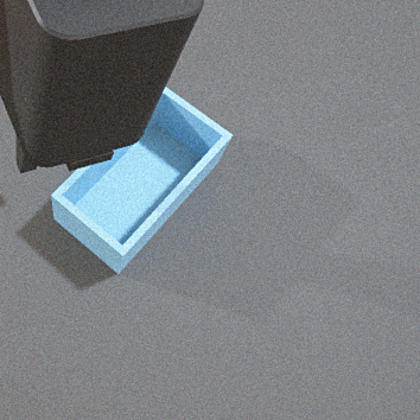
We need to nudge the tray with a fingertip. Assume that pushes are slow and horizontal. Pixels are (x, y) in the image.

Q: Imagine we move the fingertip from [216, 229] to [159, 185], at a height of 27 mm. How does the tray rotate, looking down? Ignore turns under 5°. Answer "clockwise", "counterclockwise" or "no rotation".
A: no rotation
